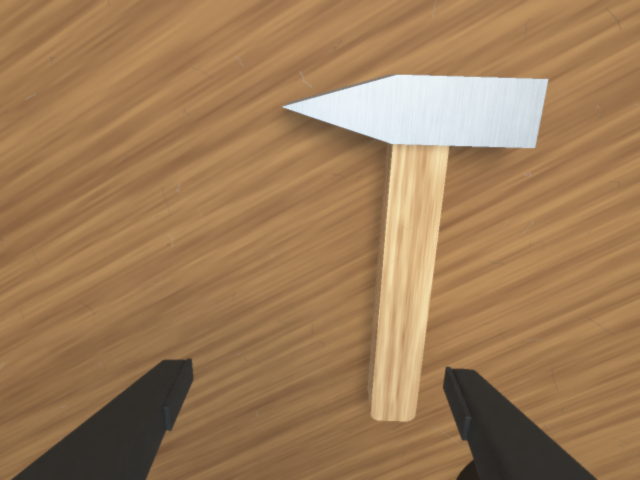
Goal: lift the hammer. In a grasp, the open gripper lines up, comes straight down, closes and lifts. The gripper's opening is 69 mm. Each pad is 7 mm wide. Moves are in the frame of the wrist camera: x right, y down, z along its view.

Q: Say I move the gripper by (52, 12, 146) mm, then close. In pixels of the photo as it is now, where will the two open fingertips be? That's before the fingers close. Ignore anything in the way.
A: (348, 319) and (463, 323)

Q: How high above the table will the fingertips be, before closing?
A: 8 mm

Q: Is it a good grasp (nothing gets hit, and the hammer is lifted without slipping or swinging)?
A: No
